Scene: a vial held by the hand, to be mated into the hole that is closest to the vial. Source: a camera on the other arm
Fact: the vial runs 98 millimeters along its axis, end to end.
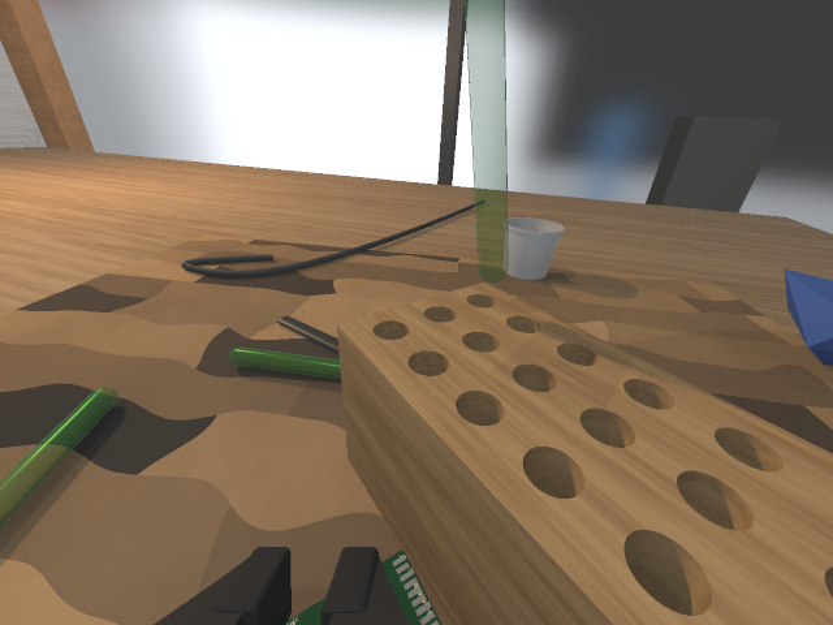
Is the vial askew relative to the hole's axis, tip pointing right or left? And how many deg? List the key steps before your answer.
Tip at [493, 281]
50 mm back along its center line: [487, 80]
If it were straight, that would be at [527, 75]
The difference has a component of 40.1 px left
At about 4.47 px/mm, that's 40.1 / 4.47 = 9.0 mm
Its top leans asin(9.0 / 50) = 10° that way, so its tip points right
=> Right, 10°
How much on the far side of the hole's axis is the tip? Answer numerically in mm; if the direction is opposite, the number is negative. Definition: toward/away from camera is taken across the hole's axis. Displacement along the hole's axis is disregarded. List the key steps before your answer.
Tip at [493, 281], hole at [481, 300]
Gap along the axis ≈ 8.8 mm
Pushed straight in, it lands at [489, 308]
Its miss has a component of 5.9 px to the near side
Scale that way ≈ 1.43 px/mm
Offset = 5.9 / 1.43 = 4.1 mm
=> -4.1
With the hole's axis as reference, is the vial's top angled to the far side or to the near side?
Far side
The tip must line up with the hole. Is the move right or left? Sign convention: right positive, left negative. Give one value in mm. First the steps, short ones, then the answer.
Tip at [493, 281], hole at [481, 300]
Gap along the axis ≈ 8.8 mm
Pushed straight in, it lands at [489, 308]
Its miss has a component of 9.1 px right
Scale that way ≈ 3.26 px/mm
Offset = 9.1 / 3.26 = 2.8 mm
=> -2.8
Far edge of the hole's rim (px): [482, 294]
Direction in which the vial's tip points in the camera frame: [0.12, 0.90, 0.41]
